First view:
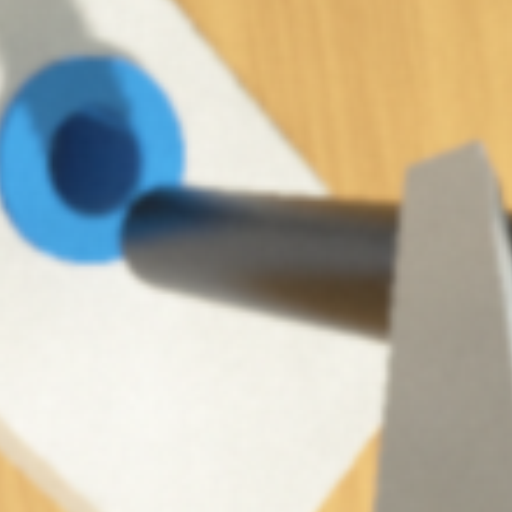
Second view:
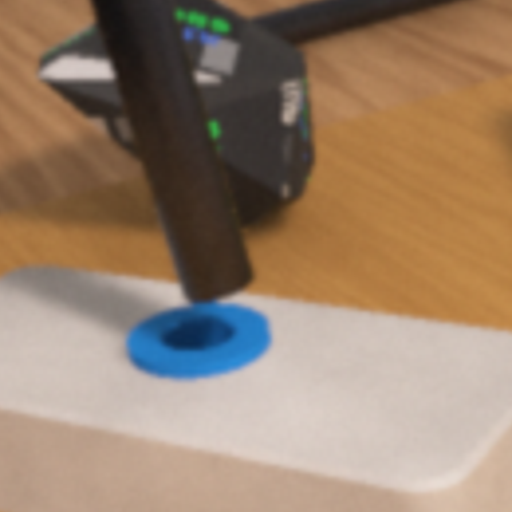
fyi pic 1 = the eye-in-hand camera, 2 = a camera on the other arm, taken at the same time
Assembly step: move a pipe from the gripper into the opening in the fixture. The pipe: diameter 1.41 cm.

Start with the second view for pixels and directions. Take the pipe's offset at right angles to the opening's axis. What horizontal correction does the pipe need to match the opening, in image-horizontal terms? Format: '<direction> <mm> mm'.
left 5.1 mm
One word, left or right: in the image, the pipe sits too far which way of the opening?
right
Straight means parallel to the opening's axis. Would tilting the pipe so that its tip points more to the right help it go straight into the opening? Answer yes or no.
no
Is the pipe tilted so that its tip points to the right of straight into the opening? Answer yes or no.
yes
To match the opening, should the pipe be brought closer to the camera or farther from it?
Farther
